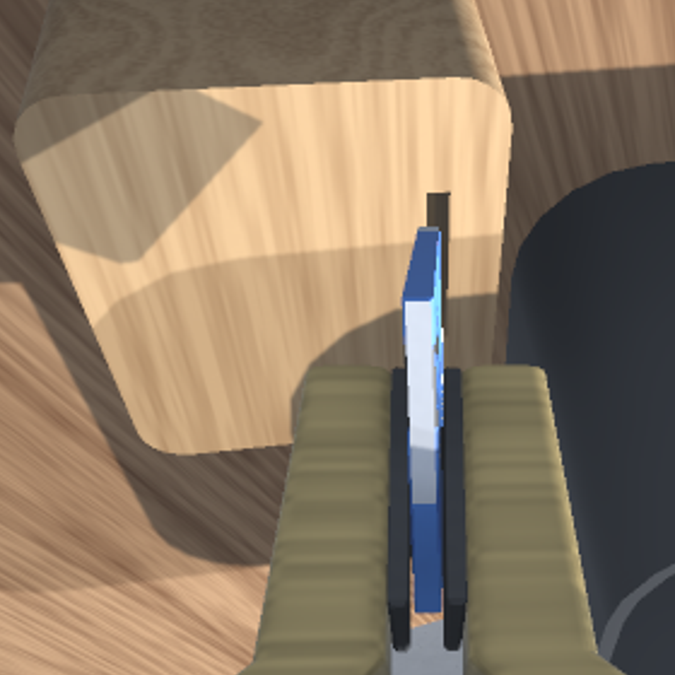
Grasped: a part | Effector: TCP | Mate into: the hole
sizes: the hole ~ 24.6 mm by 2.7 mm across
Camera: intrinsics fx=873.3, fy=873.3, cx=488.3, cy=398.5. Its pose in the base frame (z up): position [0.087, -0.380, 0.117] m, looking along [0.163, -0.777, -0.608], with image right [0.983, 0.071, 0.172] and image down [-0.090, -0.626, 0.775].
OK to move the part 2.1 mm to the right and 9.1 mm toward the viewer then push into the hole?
No. That move goes the wrong way. Swing the part's rear end 3° to the right and 33° away from the viewer, pivoting on its leading end. Move the part 2.1 mm to the right and 9.1 mm away from the viewer. Then push it straight in.
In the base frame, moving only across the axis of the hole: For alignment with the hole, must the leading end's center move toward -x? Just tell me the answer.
no
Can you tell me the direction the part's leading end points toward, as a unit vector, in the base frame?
[0.14, -0.53, -0.84]
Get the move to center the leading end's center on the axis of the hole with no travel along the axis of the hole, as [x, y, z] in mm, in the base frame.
[3.5, -8.7, 0.0]
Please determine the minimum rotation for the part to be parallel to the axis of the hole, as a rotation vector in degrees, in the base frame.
[32, 9, 0]
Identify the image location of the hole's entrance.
[437, 271]
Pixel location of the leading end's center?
[432, 342]
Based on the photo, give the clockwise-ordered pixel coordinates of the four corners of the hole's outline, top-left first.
[426, 193], [450, 191], [446, 336], [426, 338]
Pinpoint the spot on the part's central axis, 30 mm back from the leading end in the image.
[424, 455]
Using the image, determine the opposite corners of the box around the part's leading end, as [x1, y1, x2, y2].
[418, 226, 444, 449]
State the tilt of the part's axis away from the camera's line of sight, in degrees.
16°
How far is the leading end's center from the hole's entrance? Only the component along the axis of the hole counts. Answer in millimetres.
19.9 mm
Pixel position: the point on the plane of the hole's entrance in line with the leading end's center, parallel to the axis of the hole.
[409, 218]
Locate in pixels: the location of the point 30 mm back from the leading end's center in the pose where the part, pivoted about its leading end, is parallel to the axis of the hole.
[479, 607]
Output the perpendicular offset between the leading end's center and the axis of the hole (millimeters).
9.4 mm
